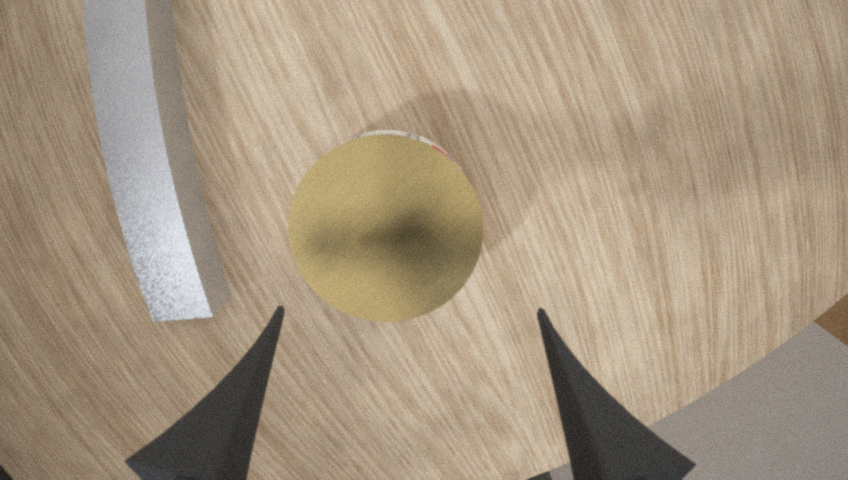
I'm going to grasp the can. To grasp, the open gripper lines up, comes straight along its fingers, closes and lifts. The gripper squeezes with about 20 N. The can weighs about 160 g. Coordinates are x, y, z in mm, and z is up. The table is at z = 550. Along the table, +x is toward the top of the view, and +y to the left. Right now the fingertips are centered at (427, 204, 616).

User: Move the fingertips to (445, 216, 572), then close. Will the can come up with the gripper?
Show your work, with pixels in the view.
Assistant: Open fingertips: (282, 228) and (491, 230)
Their height above the table: 22 mm
Way in: clear.
The fingers overlap it by 14 mm from their tips.
Width at the pads: 84 mm
Once gripped, the pads press on it head-on.
Weight: about 160 g
Center of mass: (386, 223)
The pads can hold that.
Answer: Yes

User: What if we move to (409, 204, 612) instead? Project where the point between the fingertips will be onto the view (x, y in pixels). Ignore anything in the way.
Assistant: (410, 345)

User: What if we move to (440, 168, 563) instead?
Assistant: (484, 233)

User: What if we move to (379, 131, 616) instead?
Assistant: (575, 399)

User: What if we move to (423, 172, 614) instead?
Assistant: (493, 315)

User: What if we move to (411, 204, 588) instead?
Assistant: (411, 313)

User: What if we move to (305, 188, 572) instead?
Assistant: (439, 450)

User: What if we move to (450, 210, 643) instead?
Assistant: (389, 287)

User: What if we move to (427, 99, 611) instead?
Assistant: (654, 296)
